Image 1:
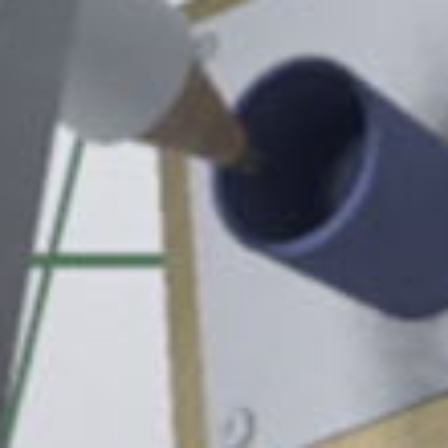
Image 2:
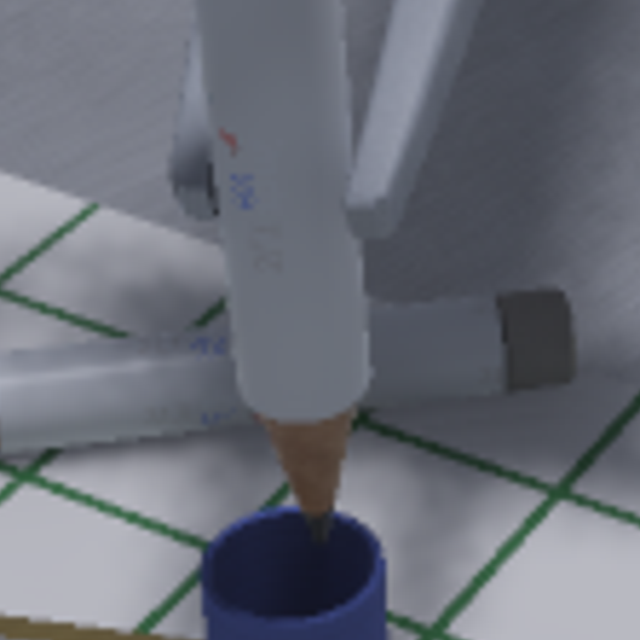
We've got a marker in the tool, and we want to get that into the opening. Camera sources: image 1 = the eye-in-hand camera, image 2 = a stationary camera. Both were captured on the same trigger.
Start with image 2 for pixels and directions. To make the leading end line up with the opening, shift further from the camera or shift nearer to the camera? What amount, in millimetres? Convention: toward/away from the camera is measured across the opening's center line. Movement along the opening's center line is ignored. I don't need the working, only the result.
0 mm
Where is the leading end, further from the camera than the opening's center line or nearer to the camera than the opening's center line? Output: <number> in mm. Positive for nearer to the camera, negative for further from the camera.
0
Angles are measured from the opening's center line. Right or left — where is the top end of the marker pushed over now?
It is pushed over to the left.
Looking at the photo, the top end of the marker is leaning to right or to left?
left
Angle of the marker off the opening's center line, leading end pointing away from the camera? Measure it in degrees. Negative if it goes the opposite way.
+5.0
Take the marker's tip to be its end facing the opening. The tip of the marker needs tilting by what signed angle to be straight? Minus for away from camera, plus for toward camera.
+5.0°
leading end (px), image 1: (255, 165)
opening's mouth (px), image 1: (292, 150)
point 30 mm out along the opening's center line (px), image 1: (177, 79)
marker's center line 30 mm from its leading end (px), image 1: (134, 74)
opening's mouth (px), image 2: (292, 564)
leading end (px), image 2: (320, 539)
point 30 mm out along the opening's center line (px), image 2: (281, 396)
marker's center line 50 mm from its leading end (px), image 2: (294, 270)
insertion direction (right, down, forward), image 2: [-0.01, 0.84, 0.55]
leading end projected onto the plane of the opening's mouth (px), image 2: (321, 560)
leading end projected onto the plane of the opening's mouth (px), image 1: (269, 173)
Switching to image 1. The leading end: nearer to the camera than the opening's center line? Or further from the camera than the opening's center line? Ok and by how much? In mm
further, 2 mm
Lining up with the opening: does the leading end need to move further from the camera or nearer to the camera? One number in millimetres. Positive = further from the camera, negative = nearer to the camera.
-2
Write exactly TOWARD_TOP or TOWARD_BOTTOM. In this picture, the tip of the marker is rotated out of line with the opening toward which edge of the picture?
TOWARD_BOTTOM
